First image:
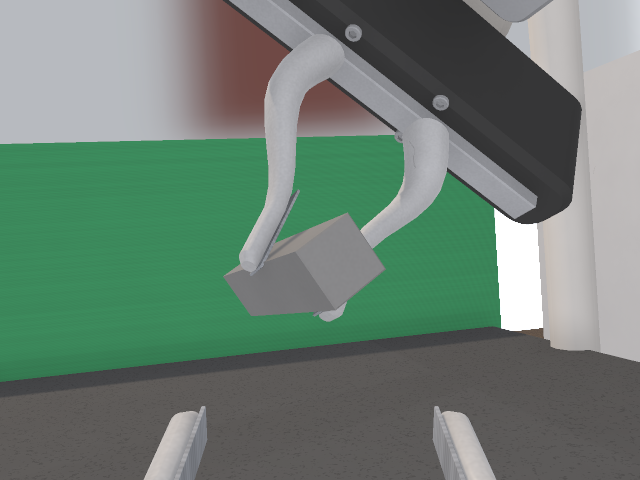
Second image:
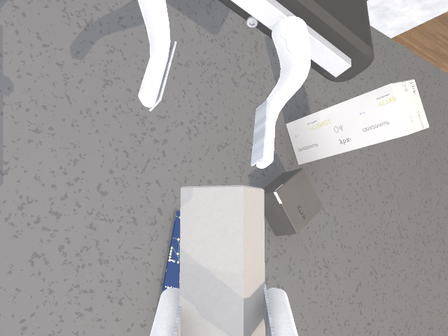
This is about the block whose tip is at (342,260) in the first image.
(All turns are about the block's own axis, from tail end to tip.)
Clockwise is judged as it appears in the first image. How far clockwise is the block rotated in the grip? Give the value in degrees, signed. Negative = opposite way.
23

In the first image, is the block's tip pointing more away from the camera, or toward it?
toward
